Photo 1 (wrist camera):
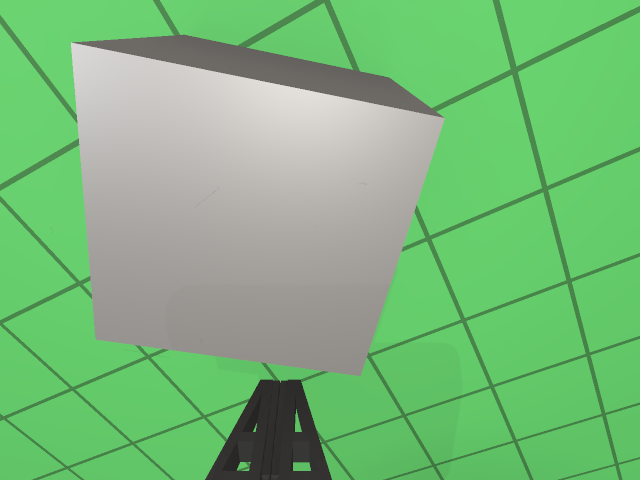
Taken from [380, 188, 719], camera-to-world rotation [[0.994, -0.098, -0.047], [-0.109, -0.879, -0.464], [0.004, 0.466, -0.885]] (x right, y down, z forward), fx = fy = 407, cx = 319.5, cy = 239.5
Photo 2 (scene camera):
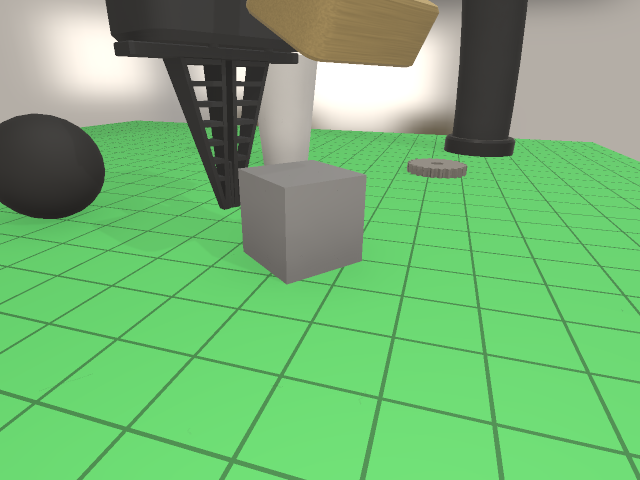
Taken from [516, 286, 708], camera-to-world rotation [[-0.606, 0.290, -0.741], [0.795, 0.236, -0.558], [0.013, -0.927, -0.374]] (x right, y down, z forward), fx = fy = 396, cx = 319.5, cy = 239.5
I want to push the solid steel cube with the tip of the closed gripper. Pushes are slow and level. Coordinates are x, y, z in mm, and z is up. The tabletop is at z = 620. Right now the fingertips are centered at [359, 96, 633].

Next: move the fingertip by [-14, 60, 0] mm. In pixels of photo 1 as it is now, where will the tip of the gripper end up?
[179, 204]

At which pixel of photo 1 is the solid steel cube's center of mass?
[264, 189]

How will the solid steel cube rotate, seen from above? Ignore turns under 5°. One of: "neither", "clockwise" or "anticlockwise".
clockwise

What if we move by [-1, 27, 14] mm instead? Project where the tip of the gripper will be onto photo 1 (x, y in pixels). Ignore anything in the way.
[255, 347]
